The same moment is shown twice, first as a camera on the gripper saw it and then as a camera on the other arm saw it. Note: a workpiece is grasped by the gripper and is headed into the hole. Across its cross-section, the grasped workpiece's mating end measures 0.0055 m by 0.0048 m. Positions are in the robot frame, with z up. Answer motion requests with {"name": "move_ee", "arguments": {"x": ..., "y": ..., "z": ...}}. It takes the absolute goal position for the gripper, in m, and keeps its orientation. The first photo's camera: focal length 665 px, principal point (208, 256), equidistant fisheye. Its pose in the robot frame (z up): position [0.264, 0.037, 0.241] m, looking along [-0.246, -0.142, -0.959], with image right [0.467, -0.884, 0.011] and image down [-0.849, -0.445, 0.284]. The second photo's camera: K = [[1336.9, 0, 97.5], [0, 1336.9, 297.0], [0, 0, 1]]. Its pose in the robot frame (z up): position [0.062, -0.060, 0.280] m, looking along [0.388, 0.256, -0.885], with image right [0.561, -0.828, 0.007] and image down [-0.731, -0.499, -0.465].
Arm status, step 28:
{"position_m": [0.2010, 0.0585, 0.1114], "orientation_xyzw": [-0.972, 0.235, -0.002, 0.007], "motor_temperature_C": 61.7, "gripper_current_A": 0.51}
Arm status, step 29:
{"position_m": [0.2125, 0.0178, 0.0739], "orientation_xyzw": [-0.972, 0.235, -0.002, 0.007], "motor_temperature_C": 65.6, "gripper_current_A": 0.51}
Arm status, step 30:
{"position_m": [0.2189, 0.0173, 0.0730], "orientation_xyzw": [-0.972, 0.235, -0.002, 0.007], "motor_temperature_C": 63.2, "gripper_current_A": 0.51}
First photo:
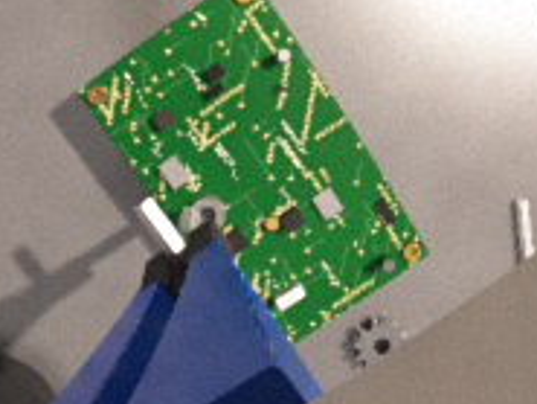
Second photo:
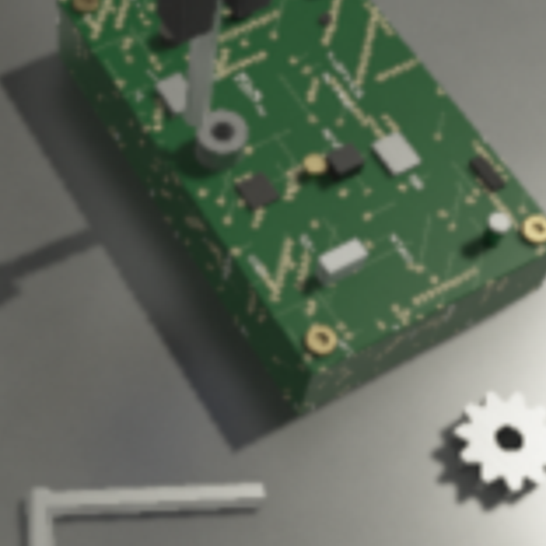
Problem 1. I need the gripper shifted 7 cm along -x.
{"name": "move_ee", "arguments": {"x": 0.1489, "y": 0.0173, "z": 0.0730}}

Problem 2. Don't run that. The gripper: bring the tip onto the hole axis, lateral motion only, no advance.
{"name": "move_ee", "arguments": {"x": 0.2209, "y": 0.0112, "z": 0.0730}}

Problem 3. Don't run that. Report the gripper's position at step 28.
[0.2010, 0.0585, 0.1114]

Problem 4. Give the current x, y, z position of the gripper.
[0.2189, 0.0173, 0.0730]
